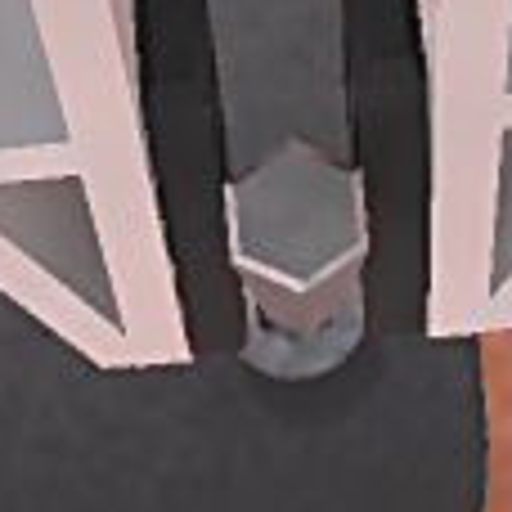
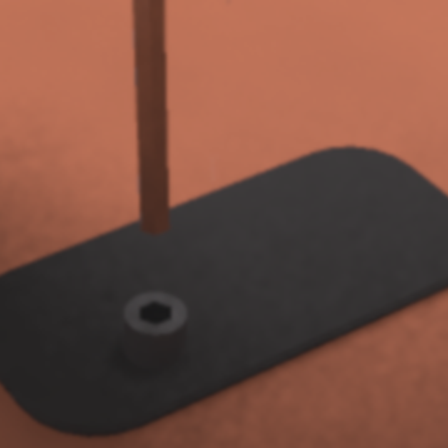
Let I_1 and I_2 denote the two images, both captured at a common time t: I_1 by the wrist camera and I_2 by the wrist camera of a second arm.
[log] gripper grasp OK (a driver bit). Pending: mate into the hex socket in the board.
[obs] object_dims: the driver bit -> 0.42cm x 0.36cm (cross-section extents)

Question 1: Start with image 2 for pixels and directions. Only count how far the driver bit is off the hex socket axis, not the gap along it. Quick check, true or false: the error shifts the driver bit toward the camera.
True
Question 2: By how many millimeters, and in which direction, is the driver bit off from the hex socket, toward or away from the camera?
0.8 mm toward the camera
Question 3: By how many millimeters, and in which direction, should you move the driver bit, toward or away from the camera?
0.8 mm away from the camera
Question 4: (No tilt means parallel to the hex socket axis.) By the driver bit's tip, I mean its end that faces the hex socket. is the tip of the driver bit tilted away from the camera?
yes
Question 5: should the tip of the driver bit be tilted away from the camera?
no
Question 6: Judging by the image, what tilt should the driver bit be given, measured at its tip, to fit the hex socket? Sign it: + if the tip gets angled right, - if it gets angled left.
-2°
